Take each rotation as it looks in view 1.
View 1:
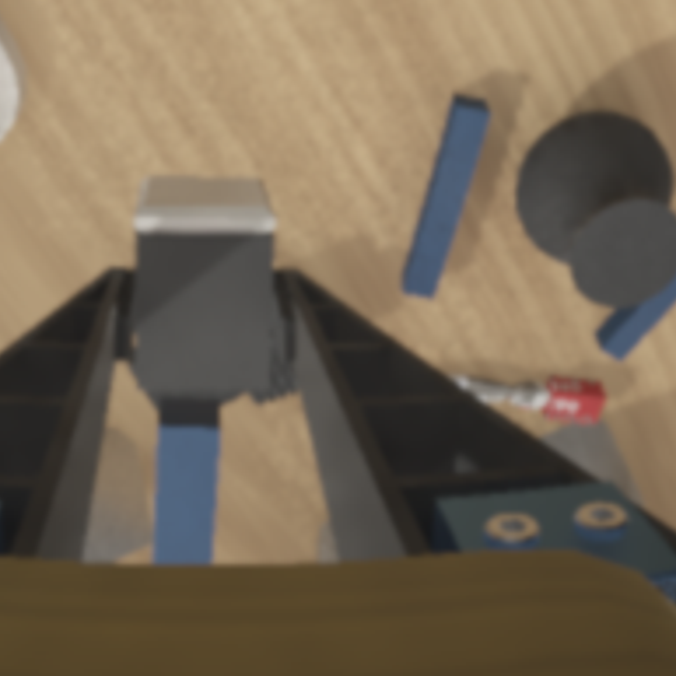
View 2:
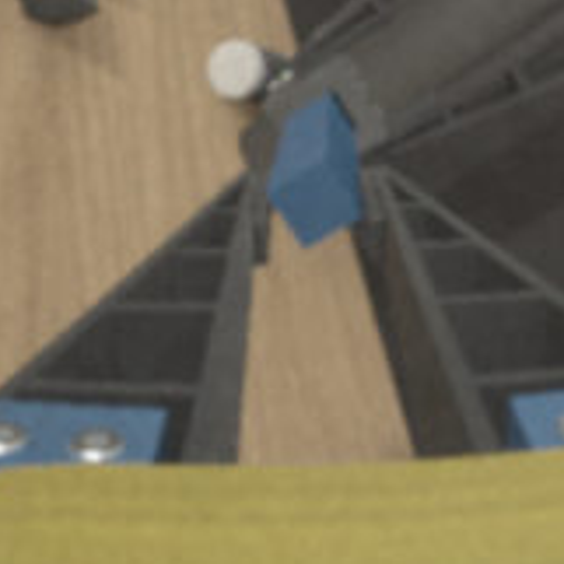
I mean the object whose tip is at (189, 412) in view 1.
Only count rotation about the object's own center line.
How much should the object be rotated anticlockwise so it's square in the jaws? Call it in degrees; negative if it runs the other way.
30.8

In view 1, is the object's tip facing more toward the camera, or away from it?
Toward

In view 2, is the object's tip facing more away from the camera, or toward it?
Away
